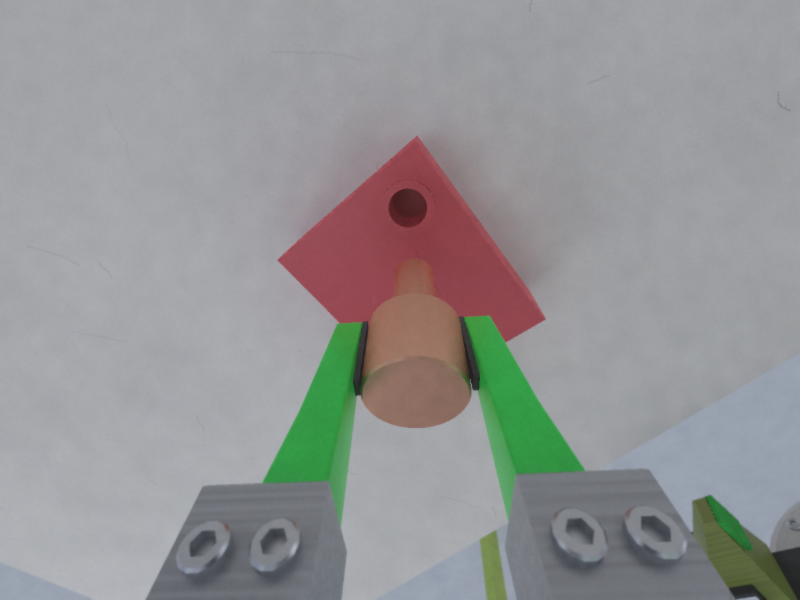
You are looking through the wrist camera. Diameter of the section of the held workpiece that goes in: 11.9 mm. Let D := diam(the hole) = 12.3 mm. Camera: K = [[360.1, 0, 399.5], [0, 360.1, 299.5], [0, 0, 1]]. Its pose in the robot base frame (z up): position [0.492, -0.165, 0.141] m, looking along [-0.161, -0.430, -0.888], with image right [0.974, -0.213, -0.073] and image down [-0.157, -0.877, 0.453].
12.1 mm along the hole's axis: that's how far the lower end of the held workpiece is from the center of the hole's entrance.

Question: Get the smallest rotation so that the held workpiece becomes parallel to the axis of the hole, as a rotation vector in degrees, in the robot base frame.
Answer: [-10, -1, 0]
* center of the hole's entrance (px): (407, 208)
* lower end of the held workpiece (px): (413, 275)
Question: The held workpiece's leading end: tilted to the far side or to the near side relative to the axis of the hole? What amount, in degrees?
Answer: 9° to the near side
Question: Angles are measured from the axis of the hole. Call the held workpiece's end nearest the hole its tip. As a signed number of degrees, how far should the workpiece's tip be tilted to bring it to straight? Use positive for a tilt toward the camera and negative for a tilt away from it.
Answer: -9°
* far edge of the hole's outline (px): (405, 227)
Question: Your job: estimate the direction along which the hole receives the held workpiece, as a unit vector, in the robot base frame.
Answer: [0.00, 0.00, -1.00]
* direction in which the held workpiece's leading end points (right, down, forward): [0.02, -0.60, 0.80]
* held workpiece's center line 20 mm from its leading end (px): (414, 315)
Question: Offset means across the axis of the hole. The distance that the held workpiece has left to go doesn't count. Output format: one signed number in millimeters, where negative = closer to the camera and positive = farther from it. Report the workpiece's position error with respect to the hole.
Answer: 17
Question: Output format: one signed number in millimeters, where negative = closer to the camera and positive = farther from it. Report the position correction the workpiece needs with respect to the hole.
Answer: -17
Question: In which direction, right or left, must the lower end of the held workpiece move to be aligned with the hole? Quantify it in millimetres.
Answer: 5 mm left
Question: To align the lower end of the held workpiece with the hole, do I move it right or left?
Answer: left
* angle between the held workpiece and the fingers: 7°
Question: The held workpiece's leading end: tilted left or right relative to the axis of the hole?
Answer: left
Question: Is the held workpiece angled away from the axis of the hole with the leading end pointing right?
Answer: no
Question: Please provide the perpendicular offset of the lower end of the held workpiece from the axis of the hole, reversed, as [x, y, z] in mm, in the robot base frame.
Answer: [1.1, 17.9, 0.0]
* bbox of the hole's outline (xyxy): [388, 188, 427, 227]
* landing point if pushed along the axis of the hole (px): (415, 261)
